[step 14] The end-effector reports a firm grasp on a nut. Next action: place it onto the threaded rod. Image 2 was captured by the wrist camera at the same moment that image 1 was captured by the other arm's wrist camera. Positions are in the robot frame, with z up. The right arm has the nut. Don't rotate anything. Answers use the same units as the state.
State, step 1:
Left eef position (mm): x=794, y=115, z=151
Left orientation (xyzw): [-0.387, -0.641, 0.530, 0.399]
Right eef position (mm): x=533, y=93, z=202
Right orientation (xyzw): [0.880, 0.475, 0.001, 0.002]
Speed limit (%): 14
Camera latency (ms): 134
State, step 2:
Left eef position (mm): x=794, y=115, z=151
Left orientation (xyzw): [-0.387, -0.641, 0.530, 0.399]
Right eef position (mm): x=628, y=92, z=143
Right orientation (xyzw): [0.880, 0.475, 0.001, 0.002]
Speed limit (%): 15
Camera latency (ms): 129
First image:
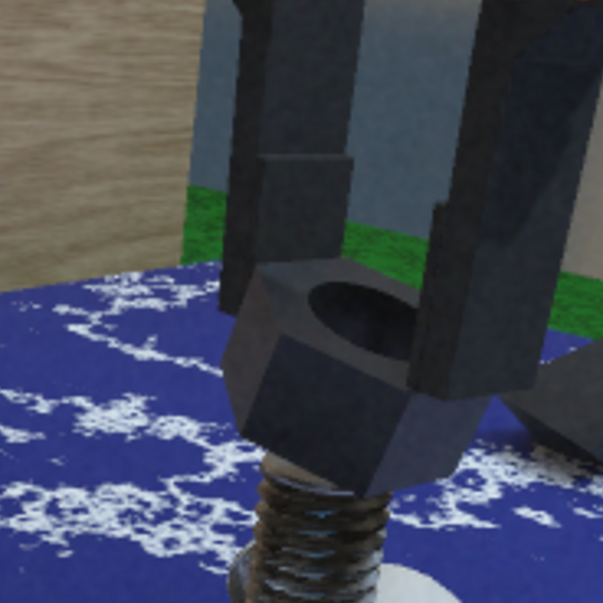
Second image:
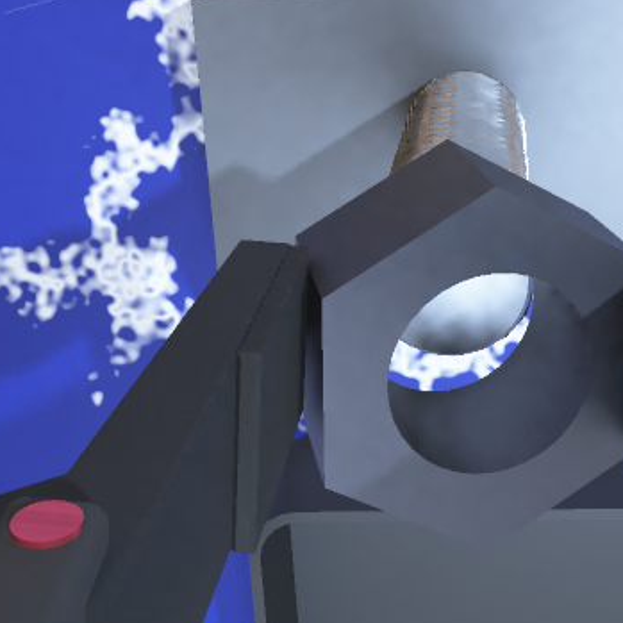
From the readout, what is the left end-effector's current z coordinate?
151 mm

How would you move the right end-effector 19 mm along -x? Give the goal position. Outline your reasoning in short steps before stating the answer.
Now at x=628, y=92, z=143
Move by x=-19, y=0, z=0
x: 628 - 19 = 609
y: 92 + 0 = 92
z: 143 + 0 = 143
=> x=609, y=92, z=143
